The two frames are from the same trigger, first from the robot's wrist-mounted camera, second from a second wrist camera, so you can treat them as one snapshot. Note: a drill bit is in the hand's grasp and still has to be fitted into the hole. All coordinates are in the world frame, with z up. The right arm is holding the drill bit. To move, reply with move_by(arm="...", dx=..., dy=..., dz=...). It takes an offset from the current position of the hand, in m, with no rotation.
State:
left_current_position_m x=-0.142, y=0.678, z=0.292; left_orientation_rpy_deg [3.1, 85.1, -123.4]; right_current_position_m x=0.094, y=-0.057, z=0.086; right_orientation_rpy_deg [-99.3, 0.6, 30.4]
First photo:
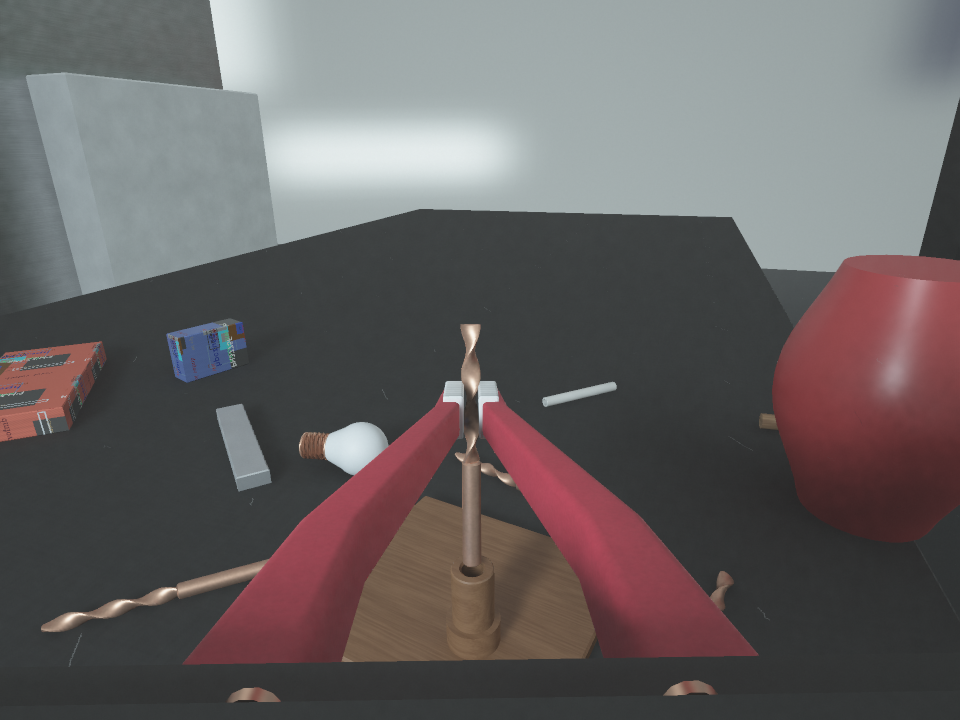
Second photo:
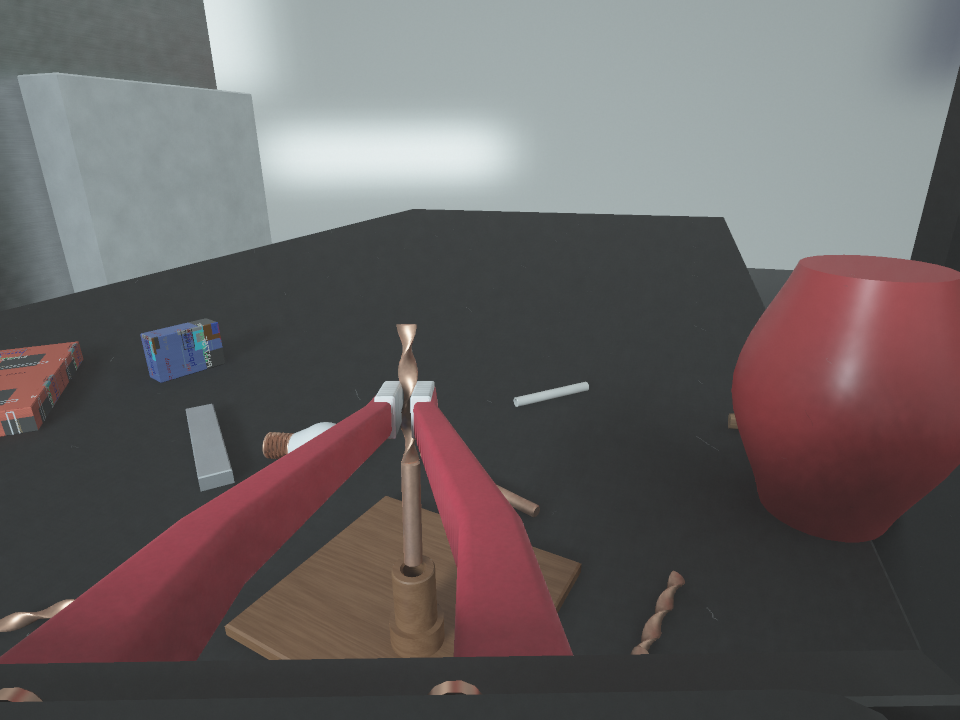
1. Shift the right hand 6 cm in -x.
move_by(arm="right", dx=-0.060, dy=0.000, dz=0.000)

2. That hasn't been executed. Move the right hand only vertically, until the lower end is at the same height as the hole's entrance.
move_by(arm="right", dx=0.000, dy=0.000, dz=-0.001)
